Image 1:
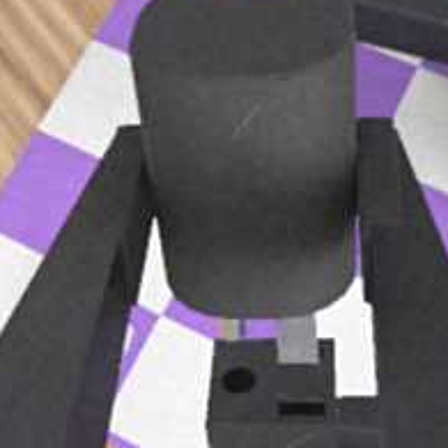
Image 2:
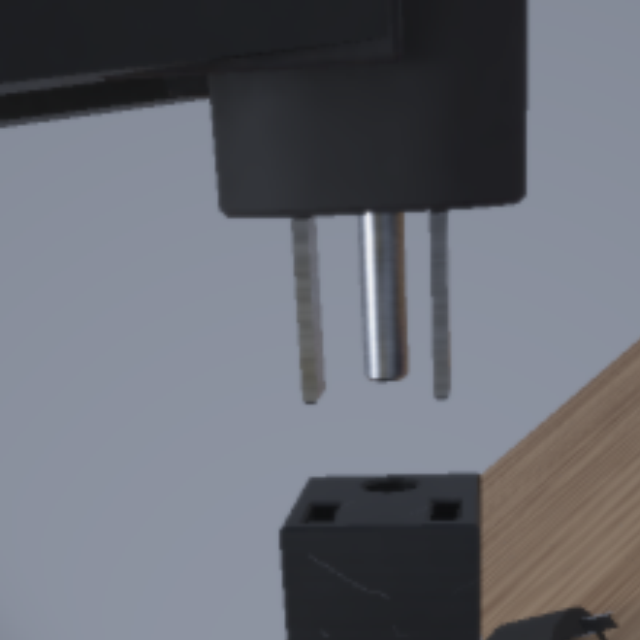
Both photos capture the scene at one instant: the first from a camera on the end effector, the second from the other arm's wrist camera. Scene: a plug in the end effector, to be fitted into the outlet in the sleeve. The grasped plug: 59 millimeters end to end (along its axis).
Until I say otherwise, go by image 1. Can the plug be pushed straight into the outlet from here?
Yes. It's lined up and straight, so push it straight in.
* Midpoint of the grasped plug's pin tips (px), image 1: [268, 332]
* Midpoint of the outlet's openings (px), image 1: [272, 378]
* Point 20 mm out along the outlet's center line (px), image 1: [265, 295]
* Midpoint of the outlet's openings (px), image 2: [386, 498]
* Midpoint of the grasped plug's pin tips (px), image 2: [382, 388]
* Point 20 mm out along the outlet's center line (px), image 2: [378, 301]
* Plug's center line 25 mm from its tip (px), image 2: [371, 120]
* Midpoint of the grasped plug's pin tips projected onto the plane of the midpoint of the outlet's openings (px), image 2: [386, 498]
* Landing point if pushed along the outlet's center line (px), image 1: [272, 378]
